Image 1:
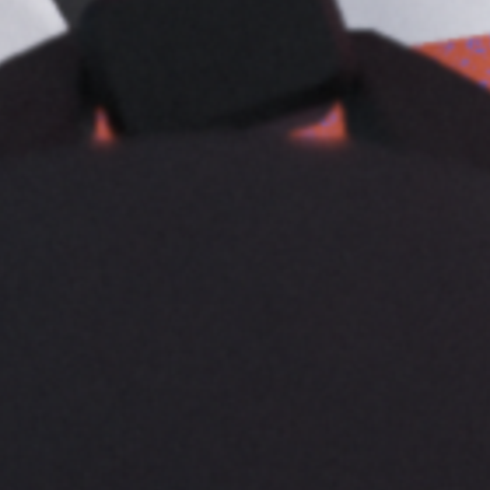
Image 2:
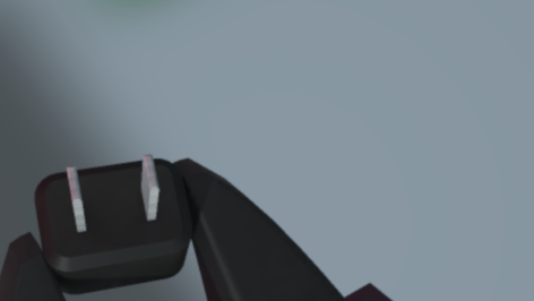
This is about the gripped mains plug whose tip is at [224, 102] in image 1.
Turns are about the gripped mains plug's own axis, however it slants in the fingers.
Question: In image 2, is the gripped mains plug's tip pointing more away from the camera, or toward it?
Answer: toward

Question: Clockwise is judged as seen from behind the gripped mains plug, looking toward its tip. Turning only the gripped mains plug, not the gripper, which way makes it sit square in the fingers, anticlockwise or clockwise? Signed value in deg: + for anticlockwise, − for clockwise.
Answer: -18

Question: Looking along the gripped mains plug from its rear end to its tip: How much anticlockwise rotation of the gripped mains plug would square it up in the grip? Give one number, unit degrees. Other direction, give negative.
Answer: -18

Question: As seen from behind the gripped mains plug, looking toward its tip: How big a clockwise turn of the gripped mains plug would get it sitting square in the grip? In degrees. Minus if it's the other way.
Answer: 18

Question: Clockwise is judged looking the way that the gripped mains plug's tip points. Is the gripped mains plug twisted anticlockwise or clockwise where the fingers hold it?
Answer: anticlockwise
